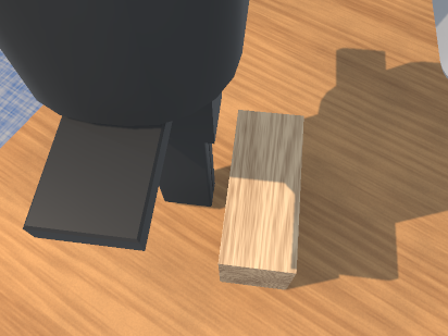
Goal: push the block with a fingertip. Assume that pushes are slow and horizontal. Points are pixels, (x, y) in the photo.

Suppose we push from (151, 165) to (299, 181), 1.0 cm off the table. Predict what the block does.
It slides, and turns clockwise by about 55° (seen from above).
